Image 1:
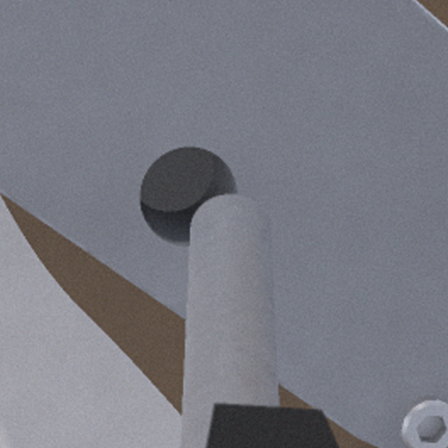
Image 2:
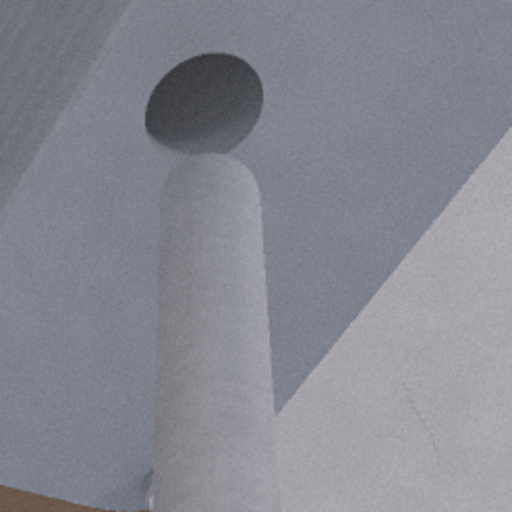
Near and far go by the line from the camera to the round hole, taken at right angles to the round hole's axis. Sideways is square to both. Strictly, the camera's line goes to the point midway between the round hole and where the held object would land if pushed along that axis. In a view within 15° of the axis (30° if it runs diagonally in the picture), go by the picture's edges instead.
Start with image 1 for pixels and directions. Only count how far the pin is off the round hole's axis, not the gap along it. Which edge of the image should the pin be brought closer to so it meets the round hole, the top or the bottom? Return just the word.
top
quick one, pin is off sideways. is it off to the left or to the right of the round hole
to the right
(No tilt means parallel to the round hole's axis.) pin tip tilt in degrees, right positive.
9
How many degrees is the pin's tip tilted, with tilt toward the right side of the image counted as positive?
9°
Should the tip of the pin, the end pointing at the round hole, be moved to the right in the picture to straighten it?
No
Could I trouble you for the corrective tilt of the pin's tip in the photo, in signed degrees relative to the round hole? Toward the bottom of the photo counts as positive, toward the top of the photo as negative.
+17°
